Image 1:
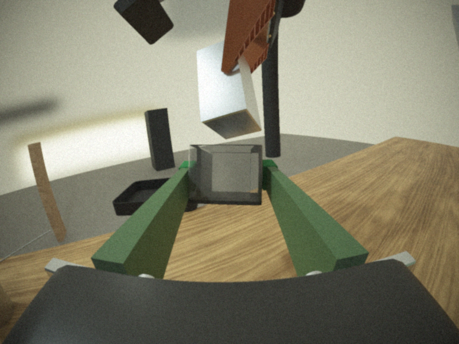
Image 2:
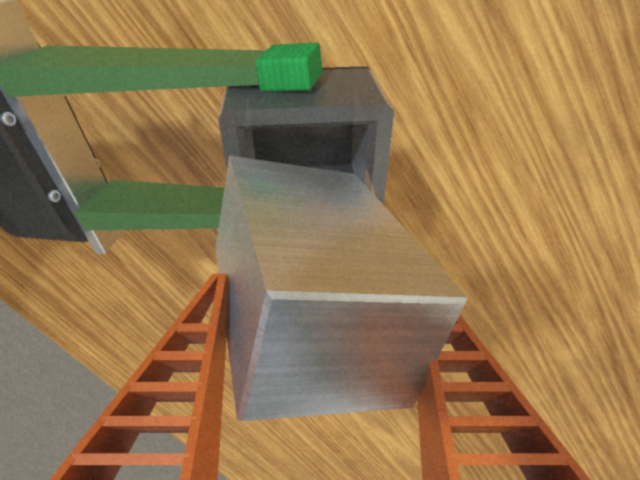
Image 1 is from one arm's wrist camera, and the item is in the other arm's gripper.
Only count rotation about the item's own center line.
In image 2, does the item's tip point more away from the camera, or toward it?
away
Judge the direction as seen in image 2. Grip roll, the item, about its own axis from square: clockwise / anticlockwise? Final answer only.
clockwise
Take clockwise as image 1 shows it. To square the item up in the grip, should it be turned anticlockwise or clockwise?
clockwise
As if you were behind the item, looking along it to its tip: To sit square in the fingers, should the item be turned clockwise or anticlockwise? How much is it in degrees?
anticlockwise, 14°
